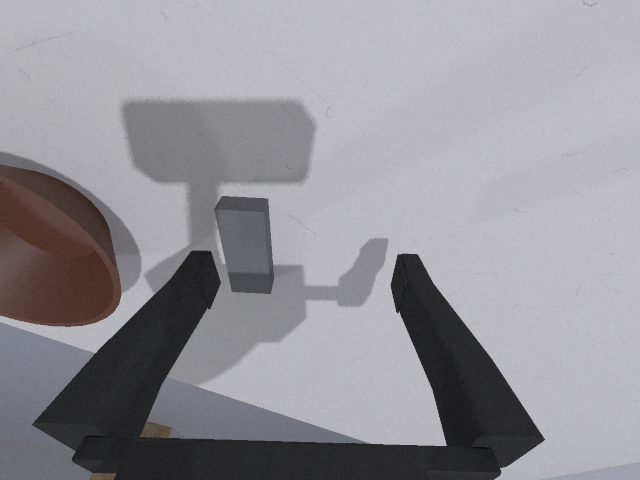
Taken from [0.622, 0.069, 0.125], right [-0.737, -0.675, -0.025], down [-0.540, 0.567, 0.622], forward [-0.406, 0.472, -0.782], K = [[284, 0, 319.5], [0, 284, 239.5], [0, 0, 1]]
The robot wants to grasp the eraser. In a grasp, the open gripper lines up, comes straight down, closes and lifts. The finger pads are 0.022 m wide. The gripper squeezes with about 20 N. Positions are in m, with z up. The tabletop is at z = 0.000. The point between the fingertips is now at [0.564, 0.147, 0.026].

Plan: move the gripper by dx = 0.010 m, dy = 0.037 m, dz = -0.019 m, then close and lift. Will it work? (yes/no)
yes

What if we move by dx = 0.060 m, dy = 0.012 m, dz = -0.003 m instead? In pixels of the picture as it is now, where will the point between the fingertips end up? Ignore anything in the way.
[179, 208]

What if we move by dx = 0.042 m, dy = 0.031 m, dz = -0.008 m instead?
[201, 247]

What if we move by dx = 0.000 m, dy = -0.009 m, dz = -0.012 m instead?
[318, 241]

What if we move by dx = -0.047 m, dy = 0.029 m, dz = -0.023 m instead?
[332, 302]
